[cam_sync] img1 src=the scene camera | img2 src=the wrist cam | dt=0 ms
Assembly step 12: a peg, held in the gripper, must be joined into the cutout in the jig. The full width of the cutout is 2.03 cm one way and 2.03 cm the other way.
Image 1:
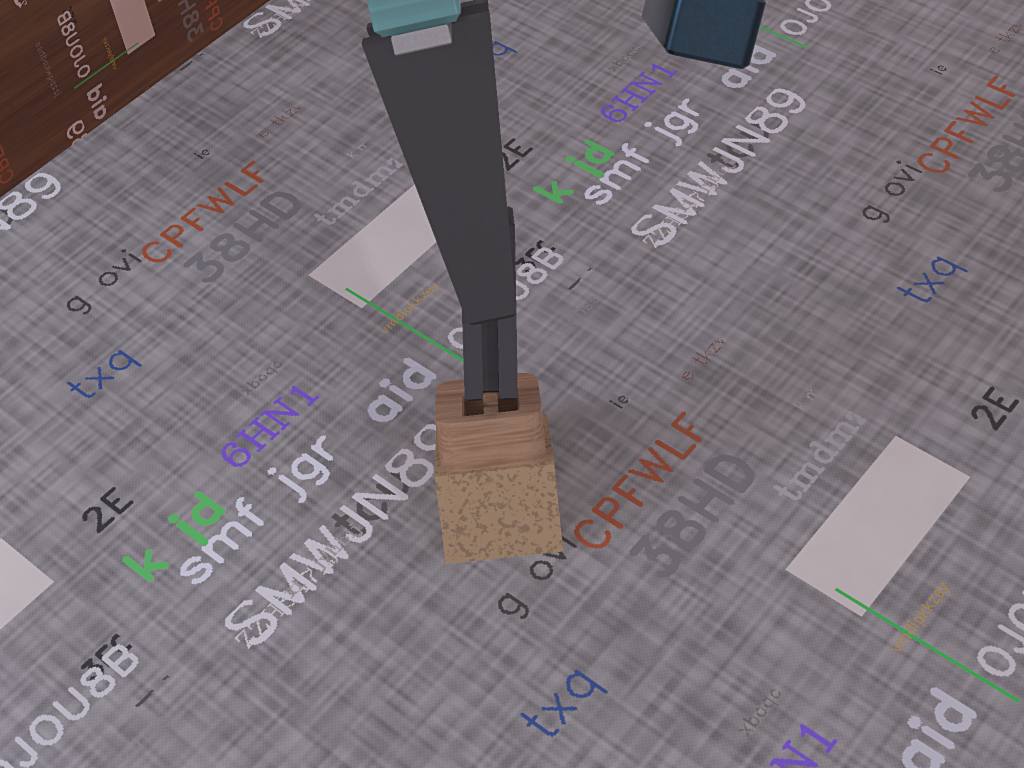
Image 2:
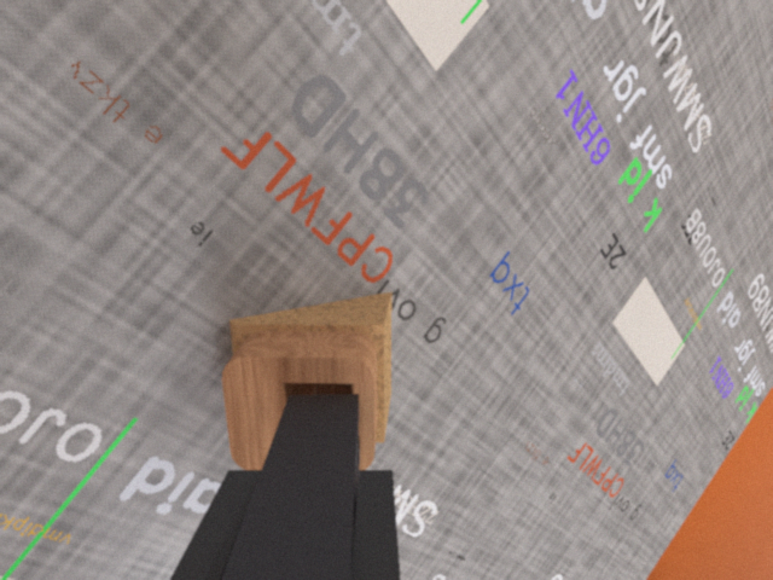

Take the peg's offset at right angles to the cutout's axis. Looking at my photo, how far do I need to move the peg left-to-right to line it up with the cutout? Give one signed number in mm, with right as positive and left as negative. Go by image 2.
-2.5 mm
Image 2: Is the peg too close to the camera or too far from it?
Too close
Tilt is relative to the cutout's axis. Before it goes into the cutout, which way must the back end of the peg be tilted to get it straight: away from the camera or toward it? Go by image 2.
The back end must be tilted 5° away from the camera.
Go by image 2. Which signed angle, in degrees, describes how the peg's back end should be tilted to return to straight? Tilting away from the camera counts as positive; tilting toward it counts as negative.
+5°
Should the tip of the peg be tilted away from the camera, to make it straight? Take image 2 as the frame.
No
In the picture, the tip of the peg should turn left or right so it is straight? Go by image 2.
right
